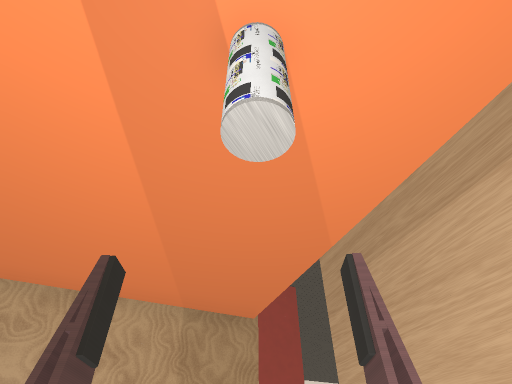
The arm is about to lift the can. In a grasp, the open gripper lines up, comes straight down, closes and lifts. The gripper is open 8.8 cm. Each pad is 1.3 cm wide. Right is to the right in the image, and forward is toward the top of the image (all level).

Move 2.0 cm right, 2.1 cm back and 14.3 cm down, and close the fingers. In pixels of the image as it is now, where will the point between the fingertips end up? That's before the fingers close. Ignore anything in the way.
[268, 108]

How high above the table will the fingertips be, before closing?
10.9 cm

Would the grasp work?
Yes.
